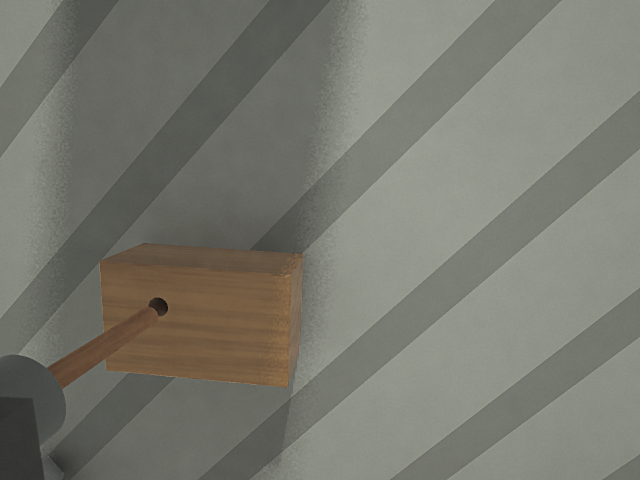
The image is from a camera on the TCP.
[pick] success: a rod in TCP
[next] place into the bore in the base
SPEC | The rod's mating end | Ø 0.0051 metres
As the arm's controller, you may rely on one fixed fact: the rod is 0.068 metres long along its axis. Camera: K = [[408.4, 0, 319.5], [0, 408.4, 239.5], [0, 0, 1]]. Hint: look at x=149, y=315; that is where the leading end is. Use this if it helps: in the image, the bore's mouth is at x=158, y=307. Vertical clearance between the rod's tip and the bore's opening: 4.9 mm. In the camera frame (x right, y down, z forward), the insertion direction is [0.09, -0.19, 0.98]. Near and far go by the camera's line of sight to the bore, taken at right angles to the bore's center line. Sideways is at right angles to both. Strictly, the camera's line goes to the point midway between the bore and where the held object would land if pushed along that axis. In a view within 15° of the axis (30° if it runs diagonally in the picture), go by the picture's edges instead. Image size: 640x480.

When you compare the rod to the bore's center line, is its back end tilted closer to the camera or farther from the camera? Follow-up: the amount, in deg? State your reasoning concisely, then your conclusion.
If it were straight, the rod would be seen about 35° from end-on
It's seen about 38° from end-on
Its back end leans 38 - 35 = 3° farther from the camera, so its leading end points closer to the camera
Final answer: Farther, 3°
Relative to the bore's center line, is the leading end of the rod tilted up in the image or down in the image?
Down
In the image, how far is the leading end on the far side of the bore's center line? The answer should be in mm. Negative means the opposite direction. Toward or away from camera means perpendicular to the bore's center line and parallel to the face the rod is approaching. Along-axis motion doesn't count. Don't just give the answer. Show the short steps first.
Leading end at x=149, y=315, bore at x=158, y=307
Gap along the axis ≈ 4.9 mm
Pushed straight in, it lands at x=158, y=309
Its miss has a component of 1.4 px farther from the camera
Scale that way ≈ 3.27 px/mm
Offset = 1.4 / 3.27 = 0.4 mm
Final answer: 0.4
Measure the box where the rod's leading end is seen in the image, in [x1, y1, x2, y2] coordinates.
[140, 306, 158, 324]
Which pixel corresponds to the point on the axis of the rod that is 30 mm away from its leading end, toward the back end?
x=62, y=372
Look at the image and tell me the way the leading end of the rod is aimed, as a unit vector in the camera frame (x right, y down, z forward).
[0.16, -0.19, 0.97]
